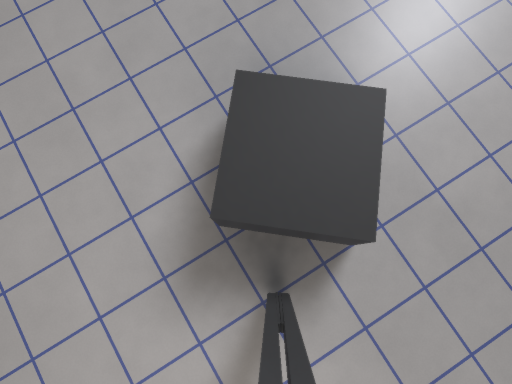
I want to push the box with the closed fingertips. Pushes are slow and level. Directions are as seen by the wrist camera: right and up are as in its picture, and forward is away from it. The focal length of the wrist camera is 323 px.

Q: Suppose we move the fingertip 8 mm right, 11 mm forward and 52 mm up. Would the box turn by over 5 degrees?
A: No
